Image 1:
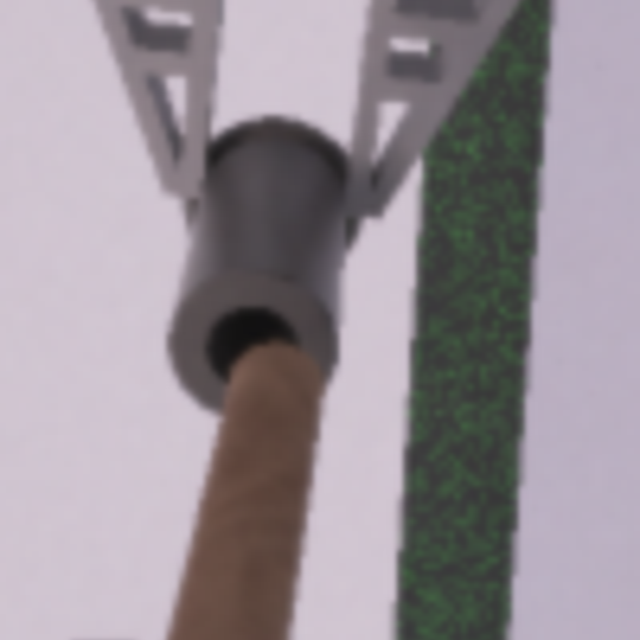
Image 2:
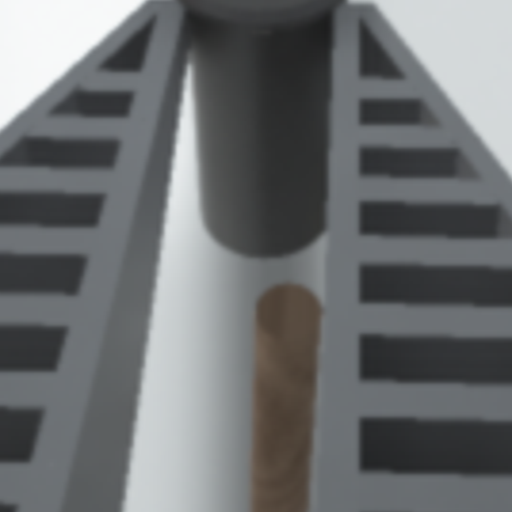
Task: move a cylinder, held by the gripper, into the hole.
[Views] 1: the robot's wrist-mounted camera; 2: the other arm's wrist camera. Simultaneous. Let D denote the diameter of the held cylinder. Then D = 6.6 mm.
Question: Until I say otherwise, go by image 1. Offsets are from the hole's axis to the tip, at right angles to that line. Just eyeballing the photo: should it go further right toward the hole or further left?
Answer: It should go further left.

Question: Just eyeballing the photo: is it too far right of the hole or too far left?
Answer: It's too far right.

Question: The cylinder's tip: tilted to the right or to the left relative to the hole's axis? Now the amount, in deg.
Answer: 2° right

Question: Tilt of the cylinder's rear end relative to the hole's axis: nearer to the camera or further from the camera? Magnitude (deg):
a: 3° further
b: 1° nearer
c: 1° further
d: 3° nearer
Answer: d

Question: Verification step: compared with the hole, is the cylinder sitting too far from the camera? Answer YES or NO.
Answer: NO

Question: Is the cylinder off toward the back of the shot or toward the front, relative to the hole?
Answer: Toward the front
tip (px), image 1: (277, 387)
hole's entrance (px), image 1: (252, 349)
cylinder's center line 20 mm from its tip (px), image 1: (251, 519)
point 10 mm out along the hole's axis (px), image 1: (244, 409)
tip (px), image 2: (288, 311)
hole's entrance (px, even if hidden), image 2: (267, 204)
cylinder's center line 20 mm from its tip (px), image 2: (282, 433)
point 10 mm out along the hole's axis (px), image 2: (268, 271)
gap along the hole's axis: 12.1 mm
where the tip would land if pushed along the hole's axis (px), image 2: (288, 231)
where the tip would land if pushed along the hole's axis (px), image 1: (285, 316)
